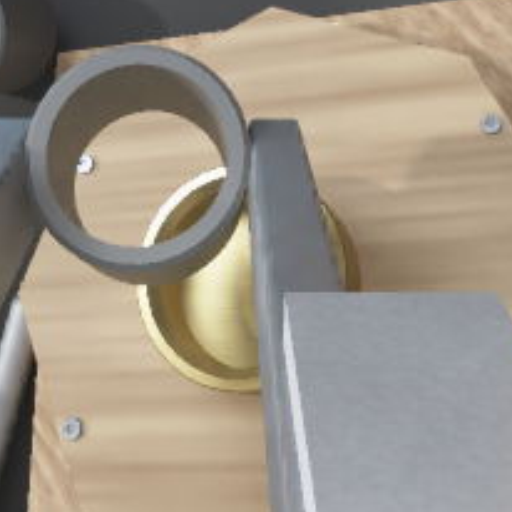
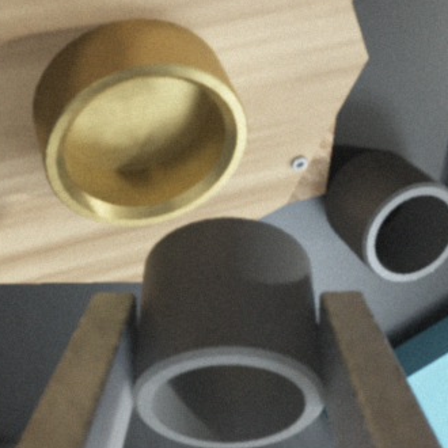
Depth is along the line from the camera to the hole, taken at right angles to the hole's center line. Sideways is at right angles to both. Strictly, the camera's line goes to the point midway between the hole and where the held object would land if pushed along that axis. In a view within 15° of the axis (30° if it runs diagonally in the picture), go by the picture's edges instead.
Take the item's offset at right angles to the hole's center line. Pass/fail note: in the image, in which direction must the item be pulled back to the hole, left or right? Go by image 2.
Left
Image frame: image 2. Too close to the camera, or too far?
Too far.
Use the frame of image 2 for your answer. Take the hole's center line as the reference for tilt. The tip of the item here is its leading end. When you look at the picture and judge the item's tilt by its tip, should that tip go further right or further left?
The tip should go further left.
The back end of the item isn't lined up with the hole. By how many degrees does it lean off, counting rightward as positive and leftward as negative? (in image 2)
-16.3°
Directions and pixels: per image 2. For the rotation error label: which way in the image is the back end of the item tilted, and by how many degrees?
Left, 16.3°
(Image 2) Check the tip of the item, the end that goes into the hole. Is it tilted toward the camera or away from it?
Away from it
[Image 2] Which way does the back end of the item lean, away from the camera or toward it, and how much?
Toward the camera, 7.5 degrees.
